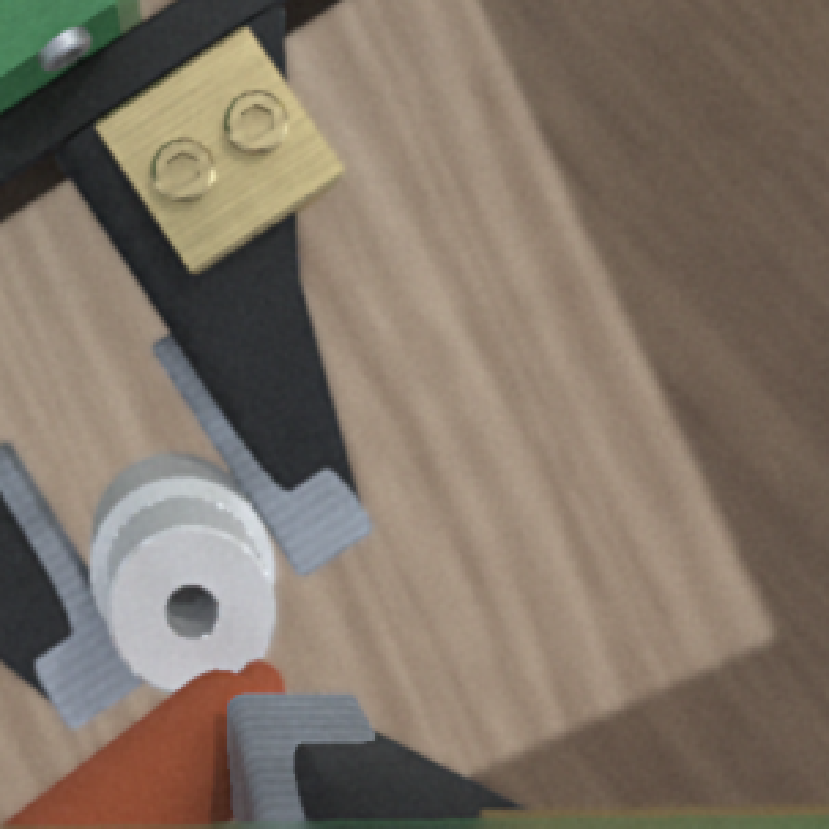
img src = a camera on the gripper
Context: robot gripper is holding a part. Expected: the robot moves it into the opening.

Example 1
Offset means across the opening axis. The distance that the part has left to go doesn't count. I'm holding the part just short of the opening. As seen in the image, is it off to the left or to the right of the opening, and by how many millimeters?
To the right, 3.9 mm

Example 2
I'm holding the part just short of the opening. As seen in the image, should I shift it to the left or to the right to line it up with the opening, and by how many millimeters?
To the left, 3.9 mm

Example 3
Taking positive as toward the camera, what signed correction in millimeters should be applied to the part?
+5.9 mm

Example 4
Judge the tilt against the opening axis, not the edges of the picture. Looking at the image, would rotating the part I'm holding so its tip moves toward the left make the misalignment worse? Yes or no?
No

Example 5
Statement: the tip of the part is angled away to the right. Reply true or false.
true

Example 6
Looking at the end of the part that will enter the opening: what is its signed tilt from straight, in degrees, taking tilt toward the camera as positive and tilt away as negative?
-9°

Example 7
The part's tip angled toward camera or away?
away

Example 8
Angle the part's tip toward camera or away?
toward
